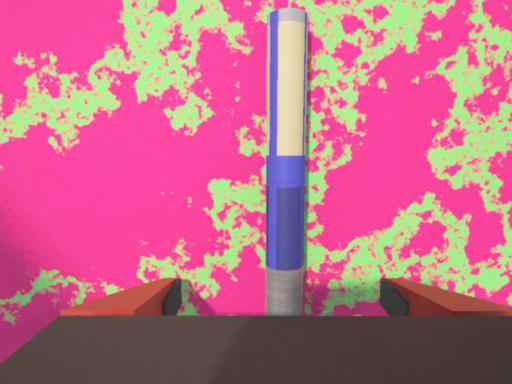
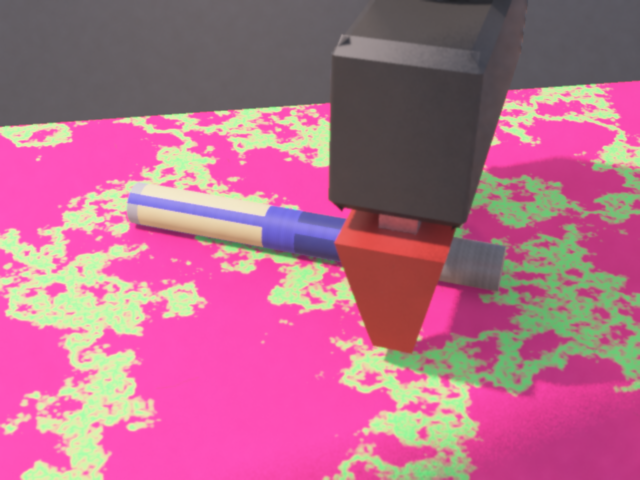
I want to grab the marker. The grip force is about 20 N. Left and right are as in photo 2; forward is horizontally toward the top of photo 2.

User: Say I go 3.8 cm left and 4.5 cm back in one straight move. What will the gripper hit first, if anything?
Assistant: The marker
